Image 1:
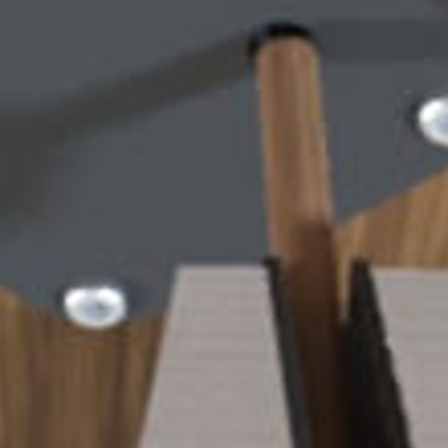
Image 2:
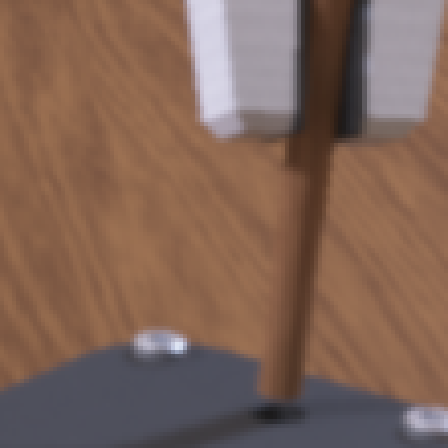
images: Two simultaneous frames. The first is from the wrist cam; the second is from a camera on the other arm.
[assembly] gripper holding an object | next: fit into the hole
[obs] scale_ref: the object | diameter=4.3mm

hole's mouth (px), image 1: (282, 47)
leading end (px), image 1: (286, 58)
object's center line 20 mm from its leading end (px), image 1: (305, 277)
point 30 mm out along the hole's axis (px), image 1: (287, 386)
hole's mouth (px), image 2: (278, 413)
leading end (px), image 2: (280, 392)
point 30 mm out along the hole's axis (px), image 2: (299, 99)
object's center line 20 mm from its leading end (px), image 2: (304, 186)
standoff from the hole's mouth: 1.9 mm
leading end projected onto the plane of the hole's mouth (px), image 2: (278, 410)
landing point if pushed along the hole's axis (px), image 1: (286, 40)
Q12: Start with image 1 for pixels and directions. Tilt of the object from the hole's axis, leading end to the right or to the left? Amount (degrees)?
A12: 3° left
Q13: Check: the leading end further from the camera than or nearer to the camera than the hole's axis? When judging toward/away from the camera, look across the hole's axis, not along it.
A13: nearer
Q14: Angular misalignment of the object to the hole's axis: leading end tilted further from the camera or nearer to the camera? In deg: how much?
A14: 1° nearer
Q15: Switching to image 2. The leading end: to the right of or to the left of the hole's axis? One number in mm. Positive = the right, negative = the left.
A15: 0.0
